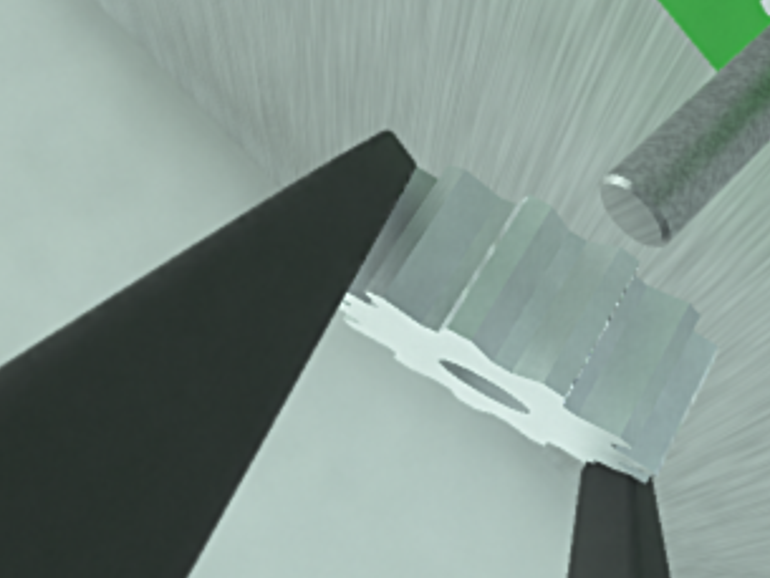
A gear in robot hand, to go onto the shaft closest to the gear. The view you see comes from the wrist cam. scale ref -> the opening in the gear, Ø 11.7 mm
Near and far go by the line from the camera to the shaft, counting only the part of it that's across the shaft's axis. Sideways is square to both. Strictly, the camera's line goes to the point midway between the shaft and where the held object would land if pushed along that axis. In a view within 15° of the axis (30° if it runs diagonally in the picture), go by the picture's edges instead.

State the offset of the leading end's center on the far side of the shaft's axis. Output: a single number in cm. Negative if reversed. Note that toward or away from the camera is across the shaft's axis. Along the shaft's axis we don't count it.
-0.09

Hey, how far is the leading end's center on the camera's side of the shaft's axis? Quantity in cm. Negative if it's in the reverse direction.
+0.09
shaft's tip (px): (630, 215)
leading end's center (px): (551, 271)
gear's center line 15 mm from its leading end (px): (485, 384)
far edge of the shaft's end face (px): (618, 226)
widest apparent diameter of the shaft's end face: 81 px
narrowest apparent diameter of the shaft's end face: 34 px
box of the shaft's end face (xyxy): [600, 183, 661, 246]
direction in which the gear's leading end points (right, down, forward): [0.46, -0.80, 0.38]
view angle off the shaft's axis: 65.0 degrees
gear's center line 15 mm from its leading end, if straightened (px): (457, 360)
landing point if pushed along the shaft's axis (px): (623, 203)
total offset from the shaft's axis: 0.19 cm
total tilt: 16.3 degrees
